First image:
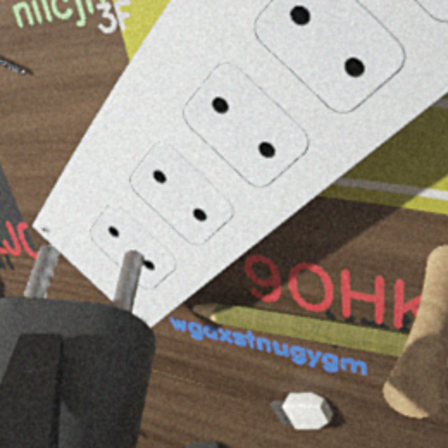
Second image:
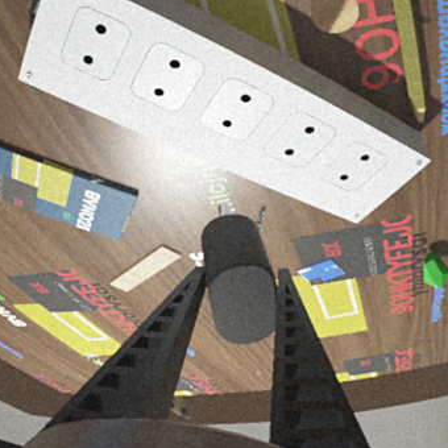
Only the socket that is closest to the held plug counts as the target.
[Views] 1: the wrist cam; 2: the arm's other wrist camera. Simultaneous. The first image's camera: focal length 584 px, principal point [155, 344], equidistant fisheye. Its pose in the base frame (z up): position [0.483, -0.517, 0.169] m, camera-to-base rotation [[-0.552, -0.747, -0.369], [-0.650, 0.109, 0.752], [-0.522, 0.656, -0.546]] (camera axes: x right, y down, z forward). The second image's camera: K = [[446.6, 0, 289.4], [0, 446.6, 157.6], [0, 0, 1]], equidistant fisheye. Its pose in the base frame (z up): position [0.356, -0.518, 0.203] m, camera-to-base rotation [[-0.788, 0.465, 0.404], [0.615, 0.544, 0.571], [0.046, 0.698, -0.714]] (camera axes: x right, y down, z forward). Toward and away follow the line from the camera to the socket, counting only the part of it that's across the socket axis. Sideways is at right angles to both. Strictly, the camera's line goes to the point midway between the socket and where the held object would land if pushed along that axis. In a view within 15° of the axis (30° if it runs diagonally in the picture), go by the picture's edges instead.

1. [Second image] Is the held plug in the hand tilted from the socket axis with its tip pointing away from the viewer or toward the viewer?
Away
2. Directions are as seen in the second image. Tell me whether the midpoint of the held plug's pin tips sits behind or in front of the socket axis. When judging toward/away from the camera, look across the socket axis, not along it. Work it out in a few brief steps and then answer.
The second image: tip at [226, 227], socket at [236, 111]
The first image: tip at [91, 251], socket at [243, 127]
Let g be the gap along the axis, d the offset away from the second image's camera, and s the offset to the right in the second image
s ≈ -1.1 mm
In the second image it looks 46.4 mm out along the axis: 0.62 g + 0.78 d = 46.4
In the first image it looks -3.6 mm across the axis (right is positive): -0.88 d + 0.48 s = -3.6
Solving: g = 70.4 mm, d = 3.5 mm
=> Behind
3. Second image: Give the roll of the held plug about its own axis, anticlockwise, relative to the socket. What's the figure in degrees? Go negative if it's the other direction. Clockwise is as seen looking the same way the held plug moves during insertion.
+34
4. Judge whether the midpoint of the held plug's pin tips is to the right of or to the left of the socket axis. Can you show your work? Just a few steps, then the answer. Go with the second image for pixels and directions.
Tip at [226, 227], socket at [236, 111]
Gap along the axis ≈ 70.2 mm
Pushed straight in, it lands at [233, 116]
Its miss has a component of 2.2 px to the left
Scale that way ≈ 1.96 px/mm
Offset = 2.2 / 1.96 = 1.1 mm
=> Left
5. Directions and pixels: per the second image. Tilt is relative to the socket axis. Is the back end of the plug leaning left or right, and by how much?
Right, 9°
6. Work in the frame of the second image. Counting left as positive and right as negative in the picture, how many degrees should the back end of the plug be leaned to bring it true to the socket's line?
9°
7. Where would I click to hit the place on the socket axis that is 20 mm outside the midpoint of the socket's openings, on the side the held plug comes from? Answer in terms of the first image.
[212, 156]
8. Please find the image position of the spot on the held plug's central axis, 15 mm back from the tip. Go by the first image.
[75, 310]
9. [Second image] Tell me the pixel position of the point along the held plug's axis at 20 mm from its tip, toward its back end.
[232, 255]
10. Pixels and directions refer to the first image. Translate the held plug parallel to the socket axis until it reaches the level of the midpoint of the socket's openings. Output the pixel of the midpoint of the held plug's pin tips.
[233, 120]
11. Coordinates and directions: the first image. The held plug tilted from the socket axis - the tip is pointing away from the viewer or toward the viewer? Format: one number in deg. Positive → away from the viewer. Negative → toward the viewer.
+4
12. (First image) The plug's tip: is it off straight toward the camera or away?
Away, by 4°.
